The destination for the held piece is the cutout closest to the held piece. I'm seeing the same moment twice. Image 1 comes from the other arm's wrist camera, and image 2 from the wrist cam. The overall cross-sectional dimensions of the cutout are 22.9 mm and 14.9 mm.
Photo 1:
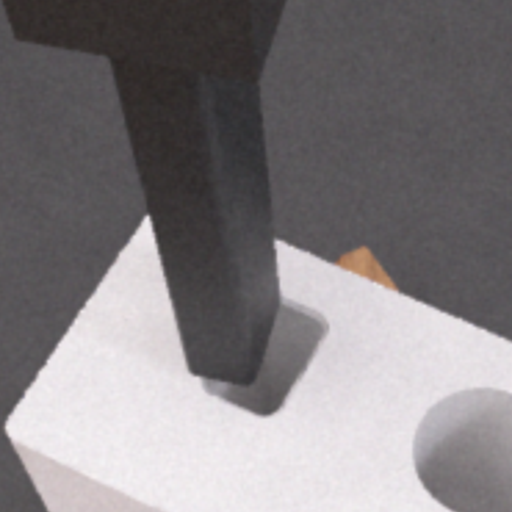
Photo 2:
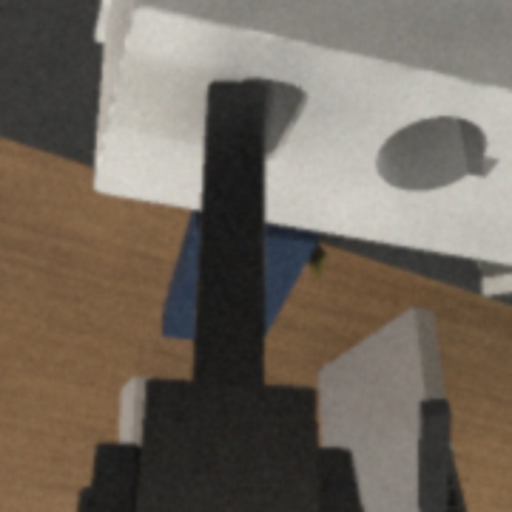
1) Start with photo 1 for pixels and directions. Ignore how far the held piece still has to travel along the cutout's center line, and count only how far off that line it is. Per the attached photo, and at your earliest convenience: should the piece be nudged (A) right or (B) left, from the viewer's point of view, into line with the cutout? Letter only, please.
A
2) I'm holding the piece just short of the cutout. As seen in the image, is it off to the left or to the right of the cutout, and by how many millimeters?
To the left, 5 mm
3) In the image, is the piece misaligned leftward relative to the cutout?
Yes
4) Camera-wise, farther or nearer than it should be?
Farther
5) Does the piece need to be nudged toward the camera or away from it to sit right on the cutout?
Toward it
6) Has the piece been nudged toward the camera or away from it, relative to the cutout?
Away from it
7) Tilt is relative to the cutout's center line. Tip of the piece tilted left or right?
Right
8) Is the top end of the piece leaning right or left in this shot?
Left.
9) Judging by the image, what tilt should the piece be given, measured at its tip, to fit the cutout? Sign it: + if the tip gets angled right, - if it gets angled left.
-2°
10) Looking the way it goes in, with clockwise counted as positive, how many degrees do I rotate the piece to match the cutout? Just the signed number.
+13
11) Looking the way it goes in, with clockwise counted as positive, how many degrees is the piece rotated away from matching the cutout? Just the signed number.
-13
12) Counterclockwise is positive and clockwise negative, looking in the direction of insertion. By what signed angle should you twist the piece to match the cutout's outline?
-13°
